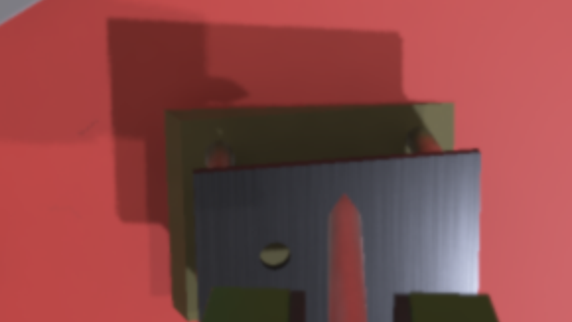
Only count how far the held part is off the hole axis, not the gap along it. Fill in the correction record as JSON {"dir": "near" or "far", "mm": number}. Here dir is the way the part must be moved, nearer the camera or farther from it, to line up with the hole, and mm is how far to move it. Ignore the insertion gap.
{"dir": "far", "mm": 13.7}
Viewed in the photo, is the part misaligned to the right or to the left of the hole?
Right
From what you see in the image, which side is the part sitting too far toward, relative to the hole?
The right
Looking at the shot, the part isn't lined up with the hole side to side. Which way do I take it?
Left
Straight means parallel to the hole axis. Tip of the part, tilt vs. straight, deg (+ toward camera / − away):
-3°
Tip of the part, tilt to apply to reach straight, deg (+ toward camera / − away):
3°
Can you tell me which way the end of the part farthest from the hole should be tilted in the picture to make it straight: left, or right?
Right
